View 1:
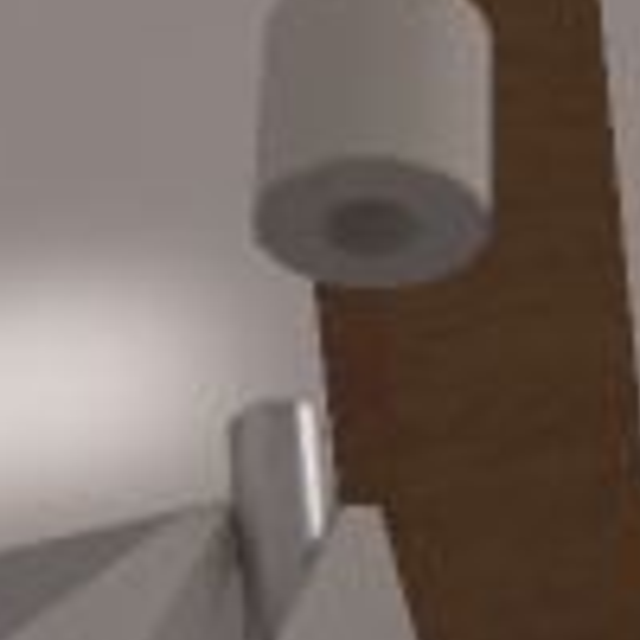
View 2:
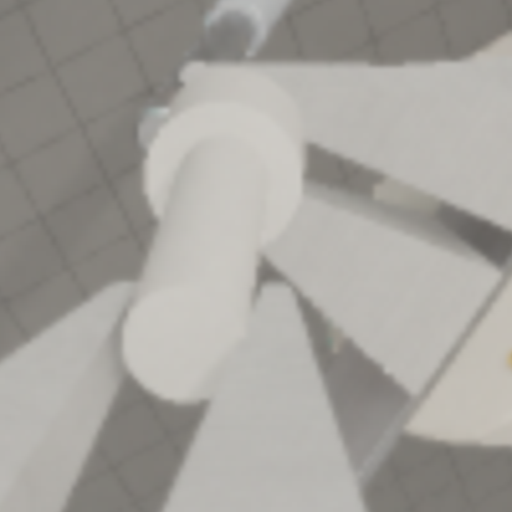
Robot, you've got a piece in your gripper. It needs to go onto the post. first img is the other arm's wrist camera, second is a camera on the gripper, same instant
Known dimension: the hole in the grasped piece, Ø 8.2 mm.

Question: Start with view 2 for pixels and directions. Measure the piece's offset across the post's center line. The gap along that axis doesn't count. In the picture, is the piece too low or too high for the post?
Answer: It's too high in the picture.
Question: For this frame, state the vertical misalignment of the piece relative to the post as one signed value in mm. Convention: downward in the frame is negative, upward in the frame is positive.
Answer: +3 mm
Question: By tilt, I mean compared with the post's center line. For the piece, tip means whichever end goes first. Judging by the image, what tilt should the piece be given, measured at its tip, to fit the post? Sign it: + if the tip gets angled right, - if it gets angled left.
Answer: 7°
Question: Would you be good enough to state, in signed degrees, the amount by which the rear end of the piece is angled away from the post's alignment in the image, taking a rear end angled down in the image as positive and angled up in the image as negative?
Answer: -4°
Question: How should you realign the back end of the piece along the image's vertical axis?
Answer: Tilt it down
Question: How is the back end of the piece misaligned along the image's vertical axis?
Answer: Tilted up
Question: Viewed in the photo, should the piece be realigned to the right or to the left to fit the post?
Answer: Left
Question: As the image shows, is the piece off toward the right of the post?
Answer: Yes
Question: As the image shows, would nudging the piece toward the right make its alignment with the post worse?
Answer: Yes
